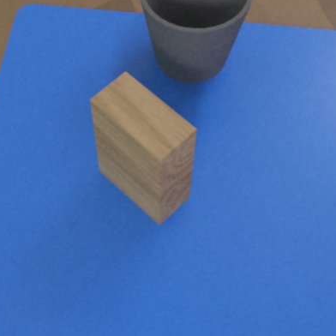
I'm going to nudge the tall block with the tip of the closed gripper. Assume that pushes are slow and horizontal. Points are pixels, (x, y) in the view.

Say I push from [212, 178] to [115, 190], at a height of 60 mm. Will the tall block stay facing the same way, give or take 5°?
No
